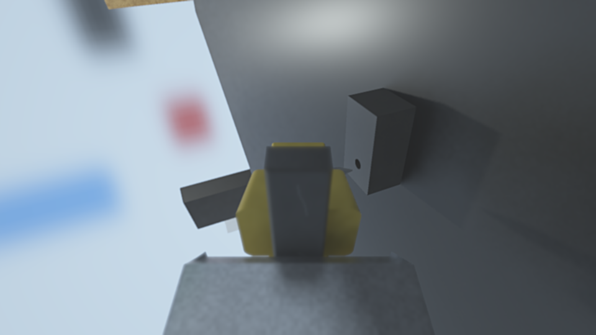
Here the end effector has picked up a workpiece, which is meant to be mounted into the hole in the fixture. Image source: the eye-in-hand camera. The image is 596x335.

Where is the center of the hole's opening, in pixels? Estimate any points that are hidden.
(357, 164)
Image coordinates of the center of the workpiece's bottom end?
(352, 170)
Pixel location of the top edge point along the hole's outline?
(356, 158)
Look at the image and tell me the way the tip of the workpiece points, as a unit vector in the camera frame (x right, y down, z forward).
[0.90, -0.11, 0.42]
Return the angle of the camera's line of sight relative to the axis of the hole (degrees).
63 degrees
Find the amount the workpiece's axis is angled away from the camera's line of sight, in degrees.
55 degrees
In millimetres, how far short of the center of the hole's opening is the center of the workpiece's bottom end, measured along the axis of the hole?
4.8 mm
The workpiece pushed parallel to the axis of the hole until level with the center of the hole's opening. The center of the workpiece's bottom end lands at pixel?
(362, 167)
